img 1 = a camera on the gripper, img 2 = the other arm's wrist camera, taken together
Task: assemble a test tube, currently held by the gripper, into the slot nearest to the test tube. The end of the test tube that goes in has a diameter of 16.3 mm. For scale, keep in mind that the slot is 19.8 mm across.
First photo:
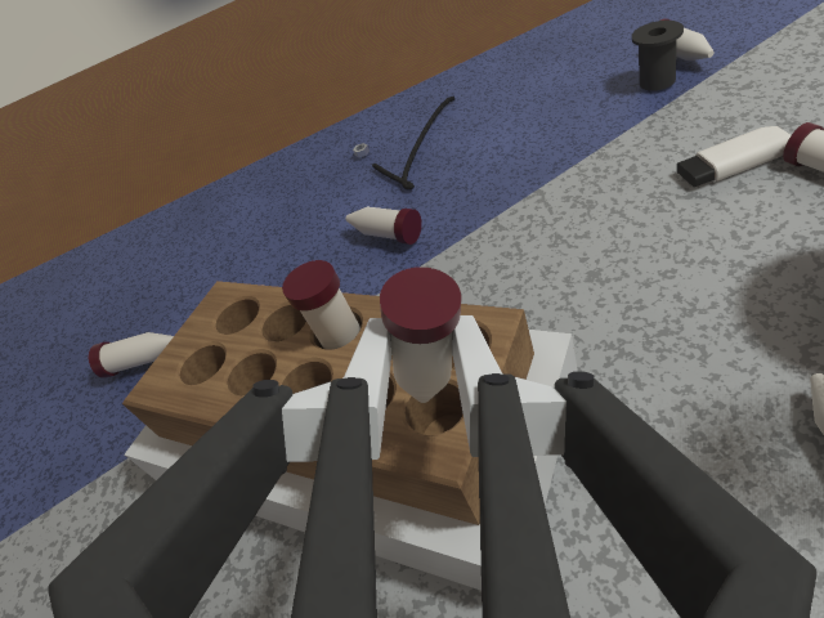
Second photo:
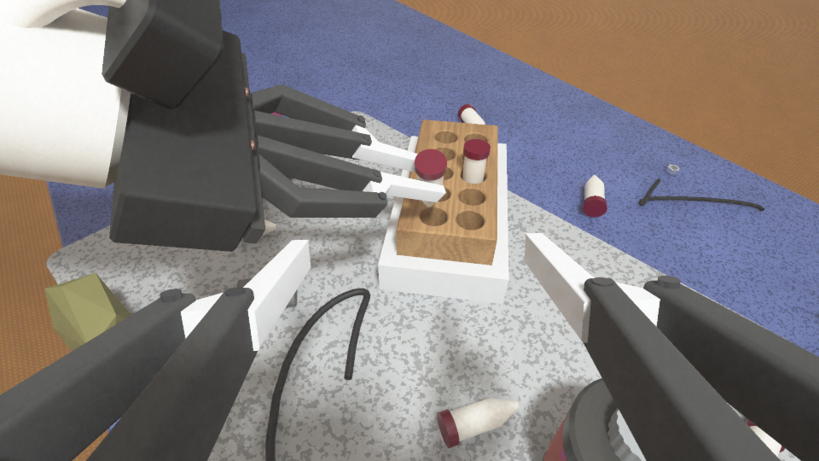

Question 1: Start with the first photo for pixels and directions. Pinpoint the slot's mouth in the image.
[433, 405]

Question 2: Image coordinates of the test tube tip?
[423, 397]

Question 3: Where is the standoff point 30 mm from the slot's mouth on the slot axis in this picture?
[405, 346]

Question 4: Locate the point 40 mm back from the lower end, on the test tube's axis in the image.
[420, 313]

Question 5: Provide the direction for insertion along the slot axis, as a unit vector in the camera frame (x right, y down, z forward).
[0.29, 0.67, 0.69]

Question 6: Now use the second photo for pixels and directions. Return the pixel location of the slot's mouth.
[433, 215]

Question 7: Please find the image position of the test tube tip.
[429, 204]

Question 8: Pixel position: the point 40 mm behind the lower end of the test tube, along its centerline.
[430, 168]

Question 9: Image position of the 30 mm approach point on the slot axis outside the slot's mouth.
[435, 181]

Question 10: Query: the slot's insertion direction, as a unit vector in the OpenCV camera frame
[-0.01, 0.72, 0.70]

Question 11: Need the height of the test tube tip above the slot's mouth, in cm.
1.02 cm

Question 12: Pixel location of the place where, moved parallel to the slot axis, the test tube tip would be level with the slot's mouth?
[428, 215]

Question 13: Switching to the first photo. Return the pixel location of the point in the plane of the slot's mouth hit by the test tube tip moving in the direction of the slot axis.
[432, 415]

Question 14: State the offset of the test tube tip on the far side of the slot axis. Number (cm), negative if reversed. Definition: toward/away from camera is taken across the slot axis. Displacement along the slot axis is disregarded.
-0.31

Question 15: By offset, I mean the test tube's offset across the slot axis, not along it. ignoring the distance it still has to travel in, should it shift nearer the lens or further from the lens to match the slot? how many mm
further from the lens, 3.1 mm

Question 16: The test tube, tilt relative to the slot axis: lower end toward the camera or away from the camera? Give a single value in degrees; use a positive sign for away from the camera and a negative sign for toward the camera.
10

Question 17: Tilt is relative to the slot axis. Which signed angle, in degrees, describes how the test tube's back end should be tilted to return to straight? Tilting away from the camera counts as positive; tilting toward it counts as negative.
+10°

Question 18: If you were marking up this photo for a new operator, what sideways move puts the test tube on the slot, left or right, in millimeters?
Right, 1.8 mm

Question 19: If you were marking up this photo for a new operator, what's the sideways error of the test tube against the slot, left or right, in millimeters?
Left, 1.8 mm

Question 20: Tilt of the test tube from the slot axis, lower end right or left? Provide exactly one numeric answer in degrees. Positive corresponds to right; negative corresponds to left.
-12

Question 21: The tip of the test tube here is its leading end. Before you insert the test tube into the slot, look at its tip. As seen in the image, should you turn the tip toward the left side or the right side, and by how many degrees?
The right side, 12 degrees

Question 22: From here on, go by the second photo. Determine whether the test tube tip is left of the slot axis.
Yes

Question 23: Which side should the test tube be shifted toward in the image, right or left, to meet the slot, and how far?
Right, 3.6 mm
